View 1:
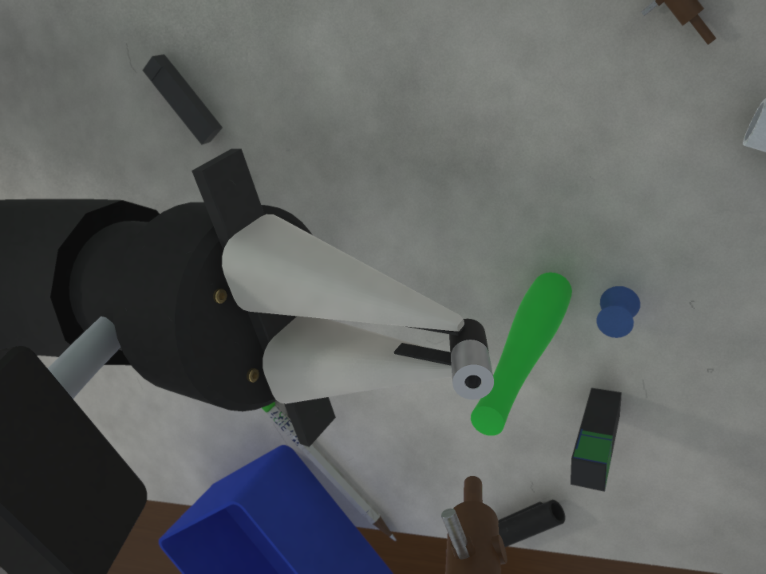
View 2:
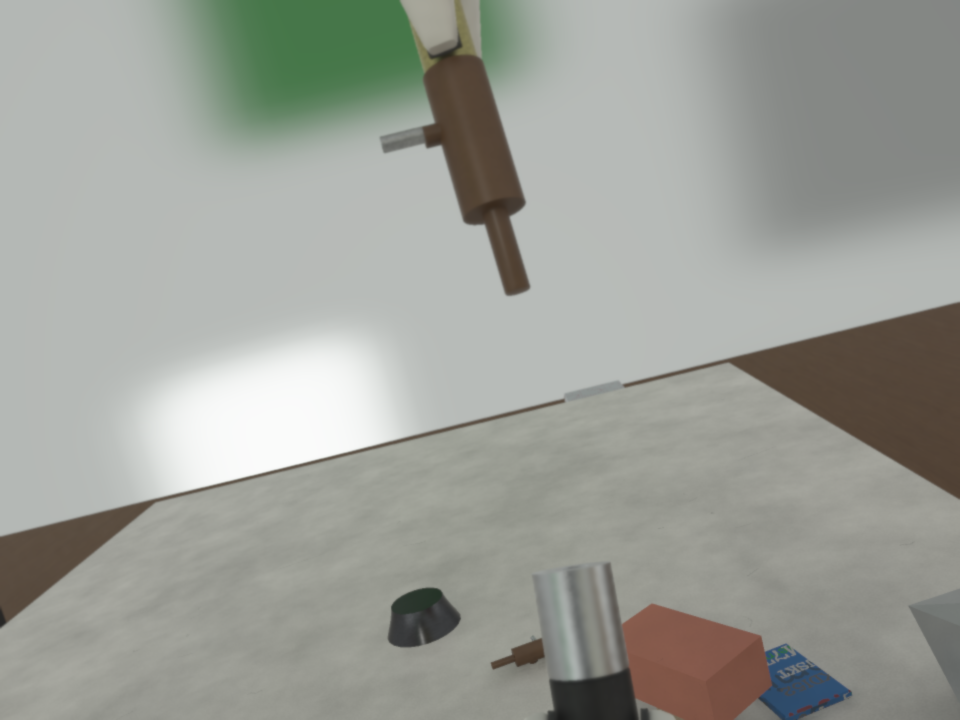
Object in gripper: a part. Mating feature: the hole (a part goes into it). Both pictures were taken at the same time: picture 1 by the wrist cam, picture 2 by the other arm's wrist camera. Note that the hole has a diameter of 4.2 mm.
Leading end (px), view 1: (472, 483)
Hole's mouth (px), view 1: (473, 382)
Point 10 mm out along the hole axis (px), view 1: (475, 404)
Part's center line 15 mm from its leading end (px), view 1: (473, 530)
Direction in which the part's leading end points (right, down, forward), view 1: [0.13, -0.32, 0.94]
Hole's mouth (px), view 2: (570, 567)
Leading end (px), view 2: (518, 291)
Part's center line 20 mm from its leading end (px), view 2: (480, 164)
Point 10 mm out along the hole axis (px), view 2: (558, 494)
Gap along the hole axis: 39.2 mm
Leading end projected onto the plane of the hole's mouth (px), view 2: (565, 569)
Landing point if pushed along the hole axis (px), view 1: (462, 381)
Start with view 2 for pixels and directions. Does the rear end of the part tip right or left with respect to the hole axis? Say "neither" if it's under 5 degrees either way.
Left
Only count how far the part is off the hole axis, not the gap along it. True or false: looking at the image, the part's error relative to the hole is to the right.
False
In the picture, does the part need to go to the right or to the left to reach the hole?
It needs to go to the right.
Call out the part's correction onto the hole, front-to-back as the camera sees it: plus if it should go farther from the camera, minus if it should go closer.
+2.6 mm
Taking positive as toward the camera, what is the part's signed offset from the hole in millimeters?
+2.6 mm
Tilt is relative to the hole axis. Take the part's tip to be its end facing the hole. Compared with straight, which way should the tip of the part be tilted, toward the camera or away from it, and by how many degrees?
Toward the camera, 3°
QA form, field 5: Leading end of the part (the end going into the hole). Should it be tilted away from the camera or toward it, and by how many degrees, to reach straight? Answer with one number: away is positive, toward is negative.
-3°
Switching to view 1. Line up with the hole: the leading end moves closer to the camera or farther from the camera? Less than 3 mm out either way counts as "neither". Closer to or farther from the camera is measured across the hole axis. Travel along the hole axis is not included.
neither
